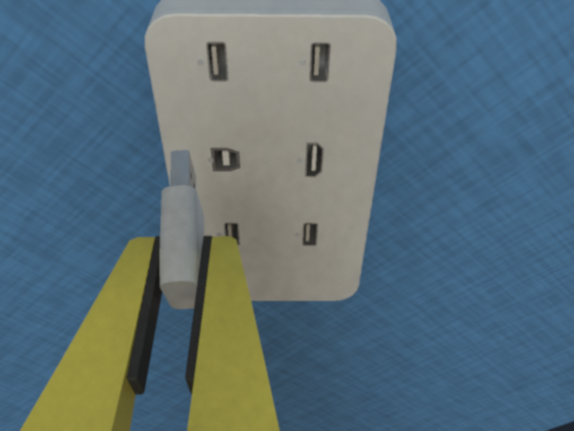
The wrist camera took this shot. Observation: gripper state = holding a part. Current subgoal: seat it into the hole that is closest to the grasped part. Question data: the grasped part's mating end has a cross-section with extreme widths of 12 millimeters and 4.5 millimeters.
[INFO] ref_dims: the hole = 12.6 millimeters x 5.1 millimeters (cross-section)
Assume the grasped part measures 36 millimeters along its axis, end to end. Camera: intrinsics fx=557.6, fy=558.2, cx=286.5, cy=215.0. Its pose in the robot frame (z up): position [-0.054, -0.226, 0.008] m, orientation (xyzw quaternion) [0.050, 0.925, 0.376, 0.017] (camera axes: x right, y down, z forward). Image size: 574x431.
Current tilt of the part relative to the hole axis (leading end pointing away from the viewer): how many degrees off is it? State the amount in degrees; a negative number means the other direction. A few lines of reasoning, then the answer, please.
Leading end at [183, 163]
30 mm back along its center line: [183, 270]
If it were straight, that would be at [166, 249]
The difference has a component of 22.7 px away from the viewer
At about 2.87 px/mm, that's 22.7 / 2.87 = 7.9 mm
Its rear end leans asin(7.9 / 30) = 15° that way, so its leading end points toward the viewer
So: -15
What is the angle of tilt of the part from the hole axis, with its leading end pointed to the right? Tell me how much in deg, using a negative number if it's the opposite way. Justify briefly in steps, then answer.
Leading end at [183, 163]
30 mm back along its center line: [183, 270]
If it were straight, that would be at [166, 249]
The difference has a component of 20.0 px to the right
At about 4.48 px/mm, that's 20.0 / 4.48 = 4.5 mm
Its rear end leans asin(4.5 / 30) = 9° that way, so its leading end points to the left
So: -9
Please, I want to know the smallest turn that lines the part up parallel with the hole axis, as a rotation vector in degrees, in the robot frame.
[17, 3, 0]
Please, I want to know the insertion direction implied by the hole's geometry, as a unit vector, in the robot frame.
[0.00, 0.00, -1.00]
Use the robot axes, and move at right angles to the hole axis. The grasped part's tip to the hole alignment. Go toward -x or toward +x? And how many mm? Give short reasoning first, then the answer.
Move to the right ≈ 4.2 mm, along [-0.94, 0.35, 0.00]
Move away from the viewer ≈ -5.0 mm, along [0.35, 0.94, 0.00]
x: 4.2 × -0.94 + -5.0 × 0.35 = -5.7 mm
So: -x, 5.7 mm
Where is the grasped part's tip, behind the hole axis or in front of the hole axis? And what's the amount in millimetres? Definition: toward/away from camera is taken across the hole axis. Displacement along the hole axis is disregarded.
Behind, 5.0 mm
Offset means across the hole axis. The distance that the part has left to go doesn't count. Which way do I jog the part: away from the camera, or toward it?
toward
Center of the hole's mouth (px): [217, 62]
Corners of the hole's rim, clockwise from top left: [207, 43], [224, 43], [226, 80], [211, 79]
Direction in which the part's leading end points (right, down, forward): [-0.08, -0.87, 0.48]
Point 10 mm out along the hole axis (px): [214, 78]
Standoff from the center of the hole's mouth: 45.3 mm
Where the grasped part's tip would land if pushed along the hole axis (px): [201, 73]
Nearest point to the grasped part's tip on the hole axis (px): [202, 151]
